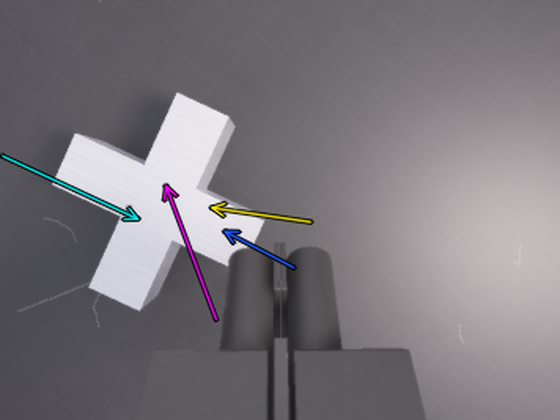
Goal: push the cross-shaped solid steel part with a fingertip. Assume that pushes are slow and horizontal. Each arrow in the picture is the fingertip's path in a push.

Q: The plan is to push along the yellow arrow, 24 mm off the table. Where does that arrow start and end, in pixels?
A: From [310, 222] to [212, 207]

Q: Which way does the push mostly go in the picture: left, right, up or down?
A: left

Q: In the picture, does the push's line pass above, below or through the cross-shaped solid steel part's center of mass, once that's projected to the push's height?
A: Through it

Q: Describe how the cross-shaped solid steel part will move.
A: It slides along with almost no turn.
